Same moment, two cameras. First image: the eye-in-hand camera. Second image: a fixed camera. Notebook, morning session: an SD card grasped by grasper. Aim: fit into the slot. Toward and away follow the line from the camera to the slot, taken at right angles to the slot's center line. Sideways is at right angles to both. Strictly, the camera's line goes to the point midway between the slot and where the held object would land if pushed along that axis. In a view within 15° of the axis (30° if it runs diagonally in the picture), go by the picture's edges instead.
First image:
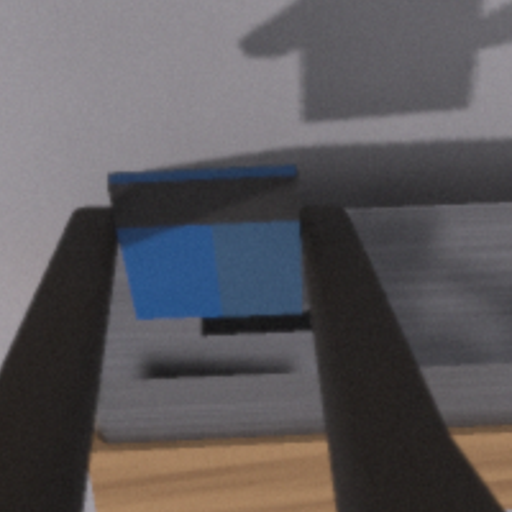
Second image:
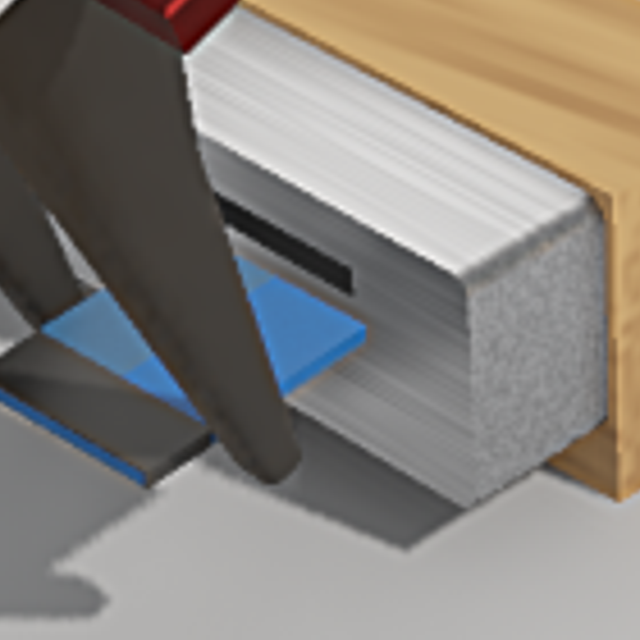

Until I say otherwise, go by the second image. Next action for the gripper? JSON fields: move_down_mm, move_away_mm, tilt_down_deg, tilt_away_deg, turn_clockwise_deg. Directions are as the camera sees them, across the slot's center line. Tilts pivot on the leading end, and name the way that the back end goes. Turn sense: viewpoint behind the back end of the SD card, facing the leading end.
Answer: {"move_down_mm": -5.0, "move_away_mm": 9.1, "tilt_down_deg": -3, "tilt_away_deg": 3, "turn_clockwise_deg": -3}
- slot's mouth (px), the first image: [285, 321]
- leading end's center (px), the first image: [219, 311]
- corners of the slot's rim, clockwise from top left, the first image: [200, 315], [366, 307], [370, 328], [201, 336]
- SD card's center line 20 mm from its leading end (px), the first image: [209, 229]
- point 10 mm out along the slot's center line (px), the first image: [288, 284]
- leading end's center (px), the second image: [280, 285]
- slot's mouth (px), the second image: [268, 235]
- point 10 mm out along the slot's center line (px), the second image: [197, 275]
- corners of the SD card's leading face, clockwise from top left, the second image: [194, 230], [367, 325], [367, 341], [195, 247]
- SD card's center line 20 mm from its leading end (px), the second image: [143, 375]
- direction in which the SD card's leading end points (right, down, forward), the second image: [0.67, -0.37, 0.65]
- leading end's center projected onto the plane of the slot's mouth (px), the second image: [334, 254]
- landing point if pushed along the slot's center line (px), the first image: [219, 338]
